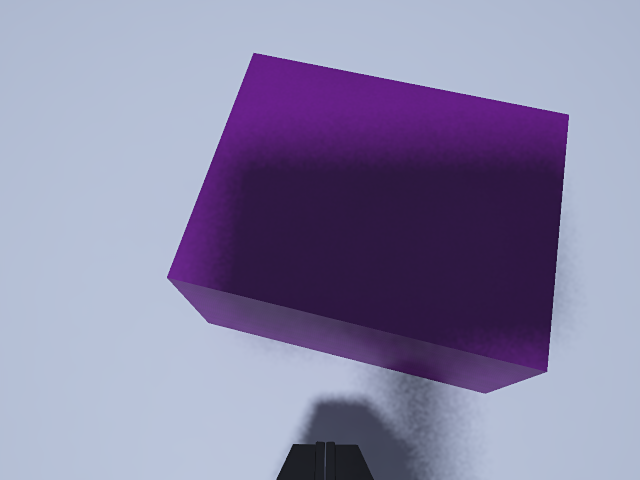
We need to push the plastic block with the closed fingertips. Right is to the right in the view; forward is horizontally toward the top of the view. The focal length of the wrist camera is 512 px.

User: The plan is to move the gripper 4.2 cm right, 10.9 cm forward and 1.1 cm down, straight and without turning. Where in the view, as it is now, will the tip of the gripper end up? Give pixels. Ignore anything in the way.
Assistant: [468, 56]

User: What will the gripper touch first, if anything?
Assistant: The plastic block

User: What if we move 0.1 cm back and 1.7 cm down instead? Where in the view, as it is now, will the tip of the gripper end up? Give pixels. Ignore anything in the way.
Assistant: [325, 461]
